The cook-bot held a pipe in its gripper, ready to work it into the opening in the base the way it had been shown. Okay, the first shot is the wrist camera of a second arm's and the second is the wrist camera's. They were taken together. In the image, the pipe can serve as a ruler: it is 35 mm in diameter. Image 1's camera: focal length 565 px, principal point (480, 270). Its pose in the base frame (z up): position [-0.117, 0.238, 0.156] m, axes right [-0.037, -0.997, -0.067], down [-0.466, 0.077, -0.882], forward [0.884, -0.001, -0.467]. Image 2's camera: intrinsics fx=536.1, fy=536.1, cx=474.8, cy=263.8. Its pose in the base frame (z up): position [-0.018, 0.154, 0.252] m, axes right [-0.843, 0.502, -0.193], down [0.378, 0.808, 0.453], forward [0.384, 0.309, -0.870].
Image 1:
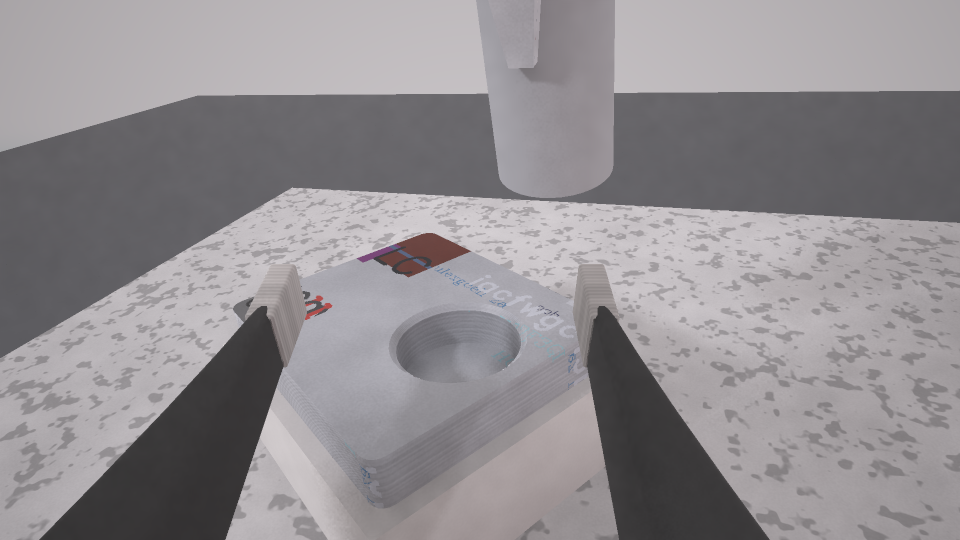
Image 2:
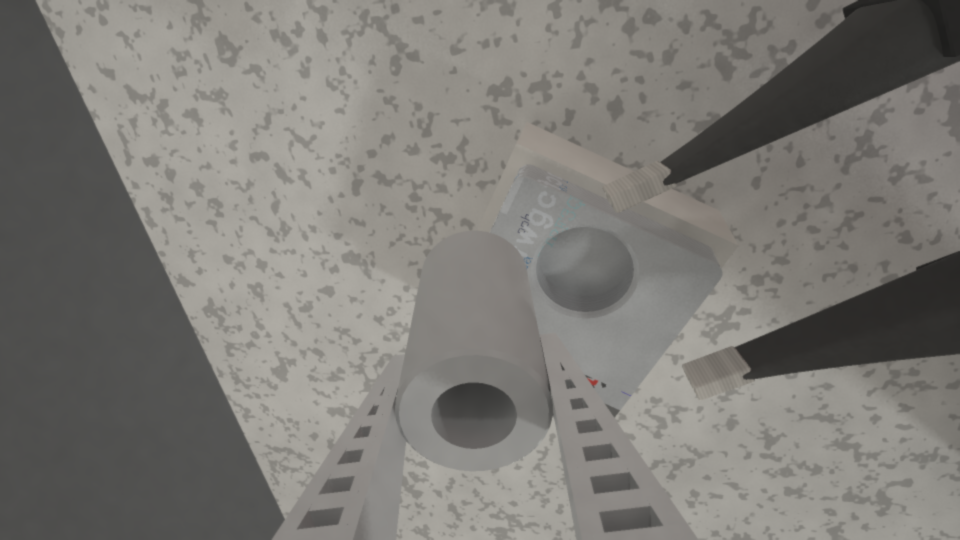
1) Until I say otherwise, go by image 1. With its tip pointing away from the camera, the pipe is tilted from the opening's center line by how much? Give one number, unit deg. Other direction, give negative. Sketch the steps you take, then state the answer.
If it were straight, the pipe would be seen about 72° from end-on
It's seen about 61° from end-on
Its rear end leans 72 - 61 = 11° towards the camera, so its tip points away from the camera
Answer: 11
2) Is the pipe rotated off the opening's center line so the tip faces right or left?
right
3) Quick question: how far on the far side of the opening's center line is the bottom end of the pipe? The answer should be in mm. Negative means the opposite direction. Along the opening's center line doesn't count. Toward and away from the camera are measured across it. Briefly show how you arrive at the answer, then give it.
Image 1: tip at (555, 167), opening at (458, 338)
Image 2: tip at (474, 279), opening at (583, 273)
Let g be the gap along the axis, d the offset away from image 1's camera, and s the offset to the right in image 1
s ≈ 32.7 mm
In image 1 it looks 48.7 mm out along the axis: 0.82 g + 0.56 d - 0.06 s = 48.7
In image 2 it looks -35.1 mm across the axis (right is positive): -0.91 d - 0.41 s = -35.1
Solving: g = 45.5 mm, d = 23.8 mm
Answer: 23.8
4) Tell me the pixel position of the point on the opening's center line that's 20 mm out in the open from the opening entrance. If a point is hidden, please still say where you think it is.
(452, 282)
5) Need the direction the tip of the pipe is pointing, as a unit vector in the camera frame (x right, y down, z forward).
[0.14, 0.78, 0.62]
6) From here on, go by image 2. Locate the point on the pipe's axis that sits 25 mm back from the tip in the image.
(474, 320)
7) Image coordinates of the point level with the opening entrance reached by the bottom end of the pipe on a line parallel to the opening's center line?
(496, 225)
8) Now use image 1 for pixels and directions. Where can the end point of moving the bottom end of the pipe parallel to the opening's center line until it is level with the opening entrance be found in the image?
(555, 294)
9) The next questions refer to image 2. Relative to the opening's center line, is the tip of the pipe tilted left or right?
left
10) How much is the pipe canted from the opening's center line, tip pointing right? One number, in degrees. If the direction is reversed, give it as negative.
-11
